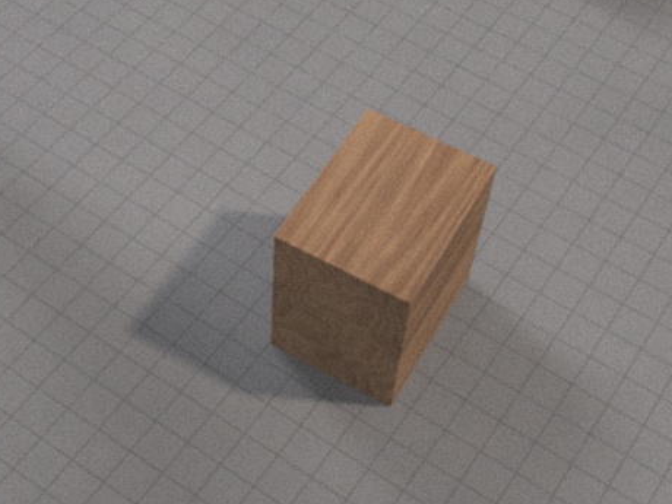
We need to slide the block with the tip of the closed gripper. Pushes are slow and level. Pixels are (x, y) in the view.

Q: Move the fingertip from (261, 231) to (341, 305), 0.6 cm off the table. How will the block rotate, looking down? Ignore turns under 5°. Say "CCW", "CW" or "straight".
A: CCW
